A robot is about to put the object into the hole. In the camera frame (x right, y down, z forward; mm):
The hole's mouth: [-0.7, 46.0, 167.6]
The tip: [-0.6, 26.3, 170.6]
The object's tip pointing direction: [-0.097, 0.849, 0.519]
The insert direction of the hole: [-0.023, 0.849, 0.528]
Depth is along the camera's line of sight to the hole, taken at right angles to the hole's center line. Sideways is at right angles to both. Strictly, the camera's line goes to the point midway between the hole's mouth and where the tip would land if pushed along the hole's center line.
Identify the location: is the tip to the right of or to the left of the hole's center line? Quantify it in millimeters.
0 mm
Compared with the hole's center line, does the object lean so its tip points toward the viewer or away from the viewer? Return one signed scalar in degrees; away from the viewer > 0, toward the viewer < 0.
-1
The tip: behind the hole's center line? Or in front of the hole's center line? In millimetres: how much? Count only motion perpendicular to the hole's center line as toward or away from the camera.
behind, 13 mm
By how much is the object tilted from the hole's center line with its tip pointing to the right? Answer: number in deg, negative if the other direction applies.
-4
